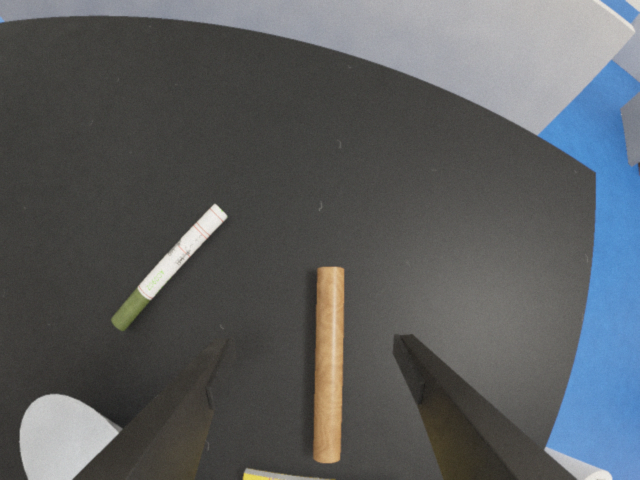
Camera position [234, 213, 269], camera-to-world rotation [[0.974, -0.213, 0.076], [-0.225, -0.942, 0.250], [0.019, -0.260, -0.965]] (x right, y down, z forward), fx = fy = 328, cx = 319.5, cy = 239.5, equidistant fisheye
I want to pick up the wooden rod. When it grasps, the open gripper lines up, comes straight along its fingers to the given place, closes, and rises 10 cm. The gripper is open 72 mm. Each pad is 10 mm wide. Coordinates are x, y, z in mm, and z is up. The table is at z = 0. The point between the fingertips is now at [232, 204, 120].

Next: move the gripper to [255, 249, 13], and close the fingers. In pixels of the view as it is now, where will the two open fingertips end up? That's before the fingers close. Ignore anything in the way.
[284, 275] and [375, 273]

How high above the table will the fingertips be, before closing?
13 mm

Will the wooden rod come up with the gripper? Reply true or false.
true
